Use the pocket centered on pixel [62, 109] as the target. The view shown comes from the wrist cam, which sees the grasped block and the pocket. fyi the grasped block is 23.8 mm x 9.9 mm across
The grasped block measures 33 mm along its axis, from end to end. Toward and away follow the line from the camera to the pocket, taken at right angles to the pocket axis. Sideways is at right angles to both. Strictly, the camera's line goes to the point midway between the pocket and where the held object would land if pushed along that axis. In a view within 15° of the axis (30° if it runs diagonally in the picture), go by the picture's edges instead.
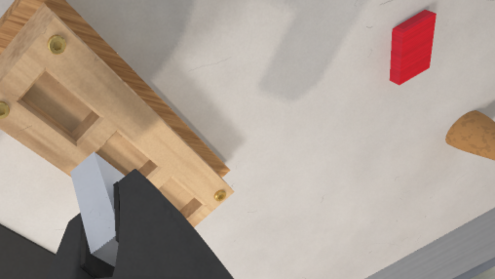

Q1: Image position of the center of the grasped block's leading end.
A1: [107, 180]
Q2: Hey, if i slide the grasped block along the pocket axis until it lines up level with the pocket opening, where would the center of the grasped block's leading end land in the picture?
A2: [85, 142]
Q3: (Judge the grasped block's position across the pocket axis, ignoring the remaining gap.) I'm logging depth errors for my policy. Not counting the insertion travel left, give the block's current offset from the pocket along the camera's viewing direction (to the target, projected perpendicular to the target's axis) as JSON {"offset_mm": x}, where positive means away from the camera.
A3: {"offset_mm": 16}
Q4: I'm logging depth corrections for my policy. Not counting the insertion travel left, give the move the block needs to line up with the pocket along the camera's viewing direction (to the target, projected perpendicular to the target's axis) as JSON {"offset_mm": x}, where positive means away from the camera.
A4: {"offset_mm": -16}
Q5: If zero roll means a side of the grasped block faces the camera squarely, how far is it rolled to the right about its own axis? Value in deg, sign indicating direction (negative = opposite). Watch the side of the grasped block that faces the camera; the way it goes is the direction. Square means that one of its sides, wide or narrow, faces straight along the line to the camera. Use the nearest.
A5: -27
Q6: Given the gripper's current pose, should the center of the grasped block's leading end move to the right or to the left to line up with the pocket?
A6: left
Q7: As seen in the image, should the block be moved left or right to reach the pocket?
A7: Left
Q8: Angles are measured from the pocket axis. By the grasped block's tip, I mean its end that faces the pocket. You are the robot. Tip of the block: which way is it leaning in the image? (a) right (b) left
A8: a
